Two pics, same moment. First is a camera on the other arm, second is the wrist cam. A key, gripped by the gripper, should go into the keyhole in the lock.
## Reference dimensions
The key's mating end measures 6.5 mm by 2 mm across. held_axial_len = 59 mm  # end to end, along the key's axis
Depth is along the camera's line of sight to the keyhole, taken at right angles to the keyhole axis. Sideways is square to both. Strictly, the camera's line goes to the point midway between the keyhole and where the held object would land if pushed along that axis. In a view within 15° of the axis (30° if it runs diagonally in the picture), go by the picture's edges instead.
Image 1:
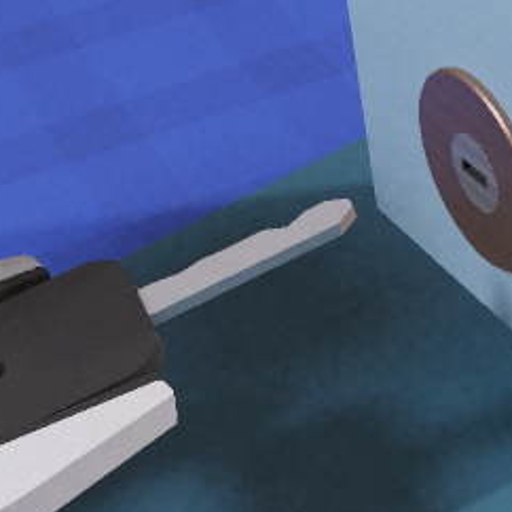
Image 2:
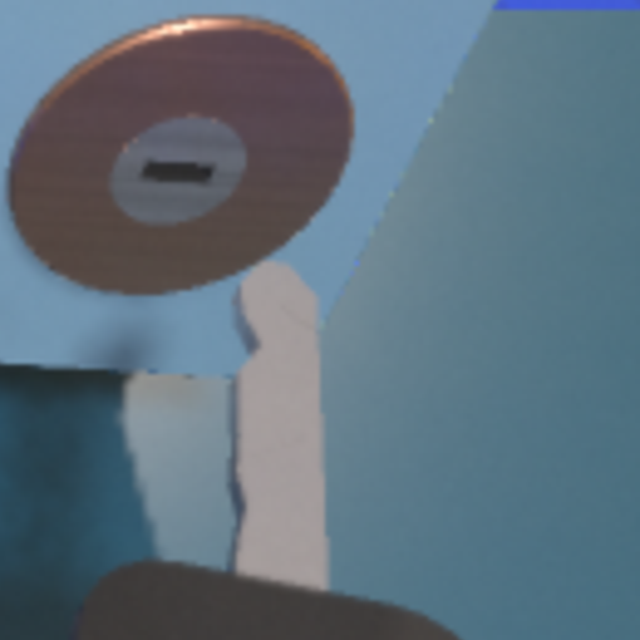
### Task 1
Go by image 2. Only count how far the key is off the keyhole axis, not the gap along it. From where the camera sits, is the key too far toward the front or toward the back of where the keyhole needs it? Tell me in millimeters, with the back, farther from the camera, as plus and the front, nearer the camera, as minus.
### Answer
-3 mm
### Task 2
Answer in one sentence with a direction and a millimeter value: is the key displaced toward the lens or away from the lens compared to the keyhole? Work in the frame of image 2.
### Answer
It is displaced 3 mm toward the lens.
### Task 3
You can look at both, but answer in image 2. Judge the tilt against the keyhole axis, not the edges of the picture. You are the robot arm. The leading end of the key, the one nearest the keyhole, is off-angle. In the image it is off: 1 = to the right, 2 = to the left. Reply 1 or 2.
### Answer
1
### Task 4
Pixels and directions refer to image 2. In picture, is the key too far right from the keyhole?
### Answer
Yes
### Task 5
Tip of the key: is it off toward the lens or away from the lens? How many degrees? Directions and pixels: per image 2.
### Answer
Toward the lens, 3.6°
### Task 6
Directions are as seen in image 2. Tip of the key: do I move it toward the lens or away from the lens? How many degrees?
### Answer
Away from the lens, 3.6°
